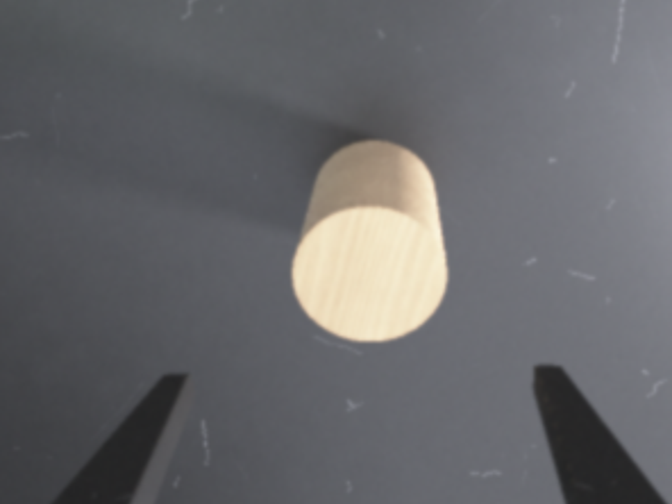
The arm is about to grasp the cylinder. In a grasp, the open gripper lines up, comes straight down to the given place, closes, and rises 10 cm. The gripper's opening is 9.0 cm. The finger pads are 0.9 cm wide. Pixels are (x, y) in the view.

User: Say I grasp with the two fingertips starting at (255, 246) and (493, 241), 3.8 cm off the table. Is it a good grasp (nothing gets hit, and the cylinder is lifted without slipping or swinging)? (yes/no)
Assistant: yes
